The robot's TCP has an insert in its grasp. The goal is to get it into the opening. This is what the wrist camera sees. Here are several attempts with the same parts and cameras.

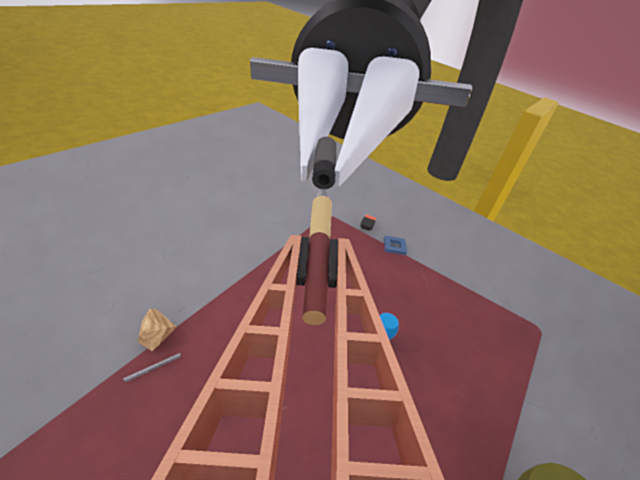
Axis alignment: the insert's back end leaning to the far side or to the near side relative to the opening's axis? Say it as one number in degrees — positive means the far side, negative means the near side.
0
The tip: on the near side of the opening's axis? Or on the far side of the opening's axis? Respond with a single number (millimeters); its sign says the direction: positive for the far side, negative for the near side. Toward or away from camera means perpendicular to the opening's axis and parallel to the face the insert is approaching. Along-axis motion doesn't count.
-0.2
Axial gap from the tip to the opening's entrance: 9.1 mm

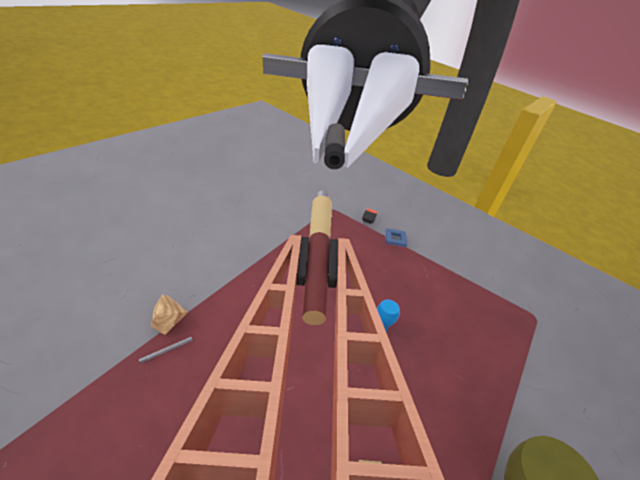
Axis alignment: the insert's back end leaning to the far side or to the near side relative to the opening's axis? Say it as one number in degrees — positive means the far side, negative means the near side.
0
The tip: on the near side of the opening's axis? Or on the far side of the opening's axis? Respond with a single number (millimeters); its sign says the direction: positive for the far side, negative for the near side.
-4.1
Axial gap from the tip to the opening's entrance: 29.9 mm

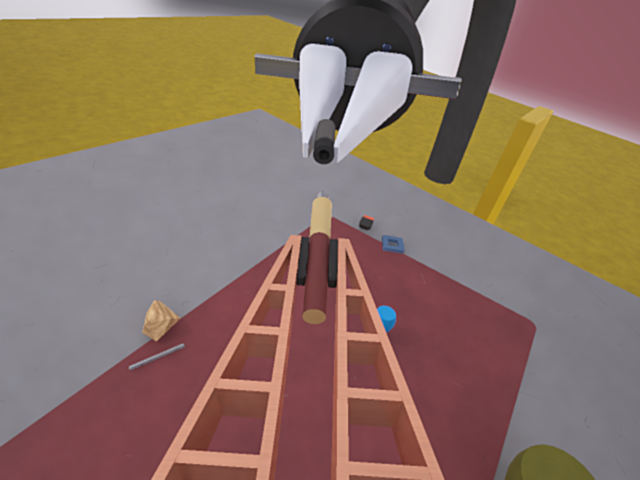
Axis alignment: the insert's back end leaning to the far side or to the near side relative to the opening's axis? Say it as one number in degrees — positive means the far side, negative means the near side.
0
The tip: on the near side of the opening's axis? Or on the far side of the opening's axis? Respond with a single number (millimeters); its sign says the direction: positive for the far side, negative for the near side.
0.8
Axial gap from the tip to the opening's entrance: 27.8 mm

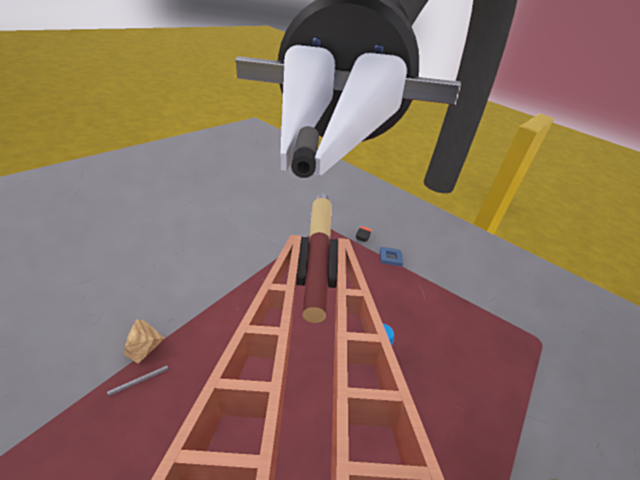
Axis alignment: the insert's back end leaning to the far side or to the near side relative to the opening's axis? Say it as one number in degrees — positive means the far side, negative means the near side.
0
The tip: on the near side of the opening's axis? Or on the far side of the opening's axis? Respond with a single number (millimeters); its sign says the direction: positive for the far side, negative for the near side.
7.6
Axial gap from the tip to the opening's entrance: 5.7 mm
